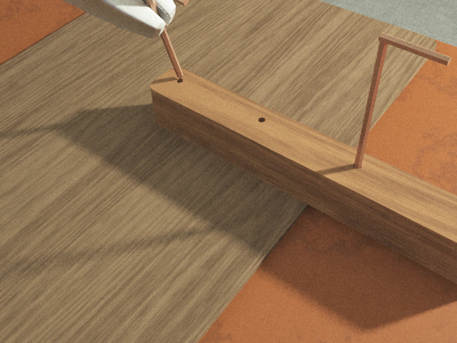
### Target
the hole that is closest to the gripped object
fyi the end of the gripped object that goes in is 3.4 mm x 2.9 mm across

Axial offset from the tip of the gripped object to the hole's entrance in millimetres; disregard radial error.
1.2 mm

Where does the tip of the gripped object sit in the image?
(180, 75)

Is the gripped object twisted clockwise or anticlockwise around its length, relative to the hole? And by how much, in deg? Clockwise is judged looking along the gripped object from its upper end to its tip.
Can't tell exactly from this view: somewhere between 38° clockwise and 21° anticlockwise. A closer look or another angle would help.

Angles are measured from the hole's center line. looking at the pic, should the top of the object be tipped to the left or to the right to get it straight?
right

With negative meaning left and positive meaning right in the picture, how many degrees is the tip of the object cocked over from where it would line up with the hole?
10°

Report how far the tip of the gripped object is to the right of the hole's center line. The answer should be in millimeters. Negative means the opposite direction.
0.7

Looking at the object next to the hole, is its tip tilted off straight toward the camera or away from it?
Its tip is tilted off away from the camera.

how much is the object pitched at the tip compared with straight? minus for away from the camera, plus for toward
-17°

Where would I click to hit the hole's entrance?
(179, 80)

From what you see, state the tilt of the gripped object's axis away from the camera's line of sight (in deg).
37°

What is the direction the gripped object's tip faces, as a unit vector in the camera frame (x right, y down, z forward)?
[0.17, 0.42, 0.89]

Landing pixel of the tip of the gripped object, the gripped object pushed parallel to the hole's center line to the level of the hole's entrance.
(180, 77)

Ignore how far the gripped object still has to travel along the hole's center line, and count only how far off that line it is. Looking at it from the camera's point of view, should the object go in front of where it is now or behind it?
front

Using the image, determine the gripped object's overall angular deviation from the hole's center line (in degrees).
20°
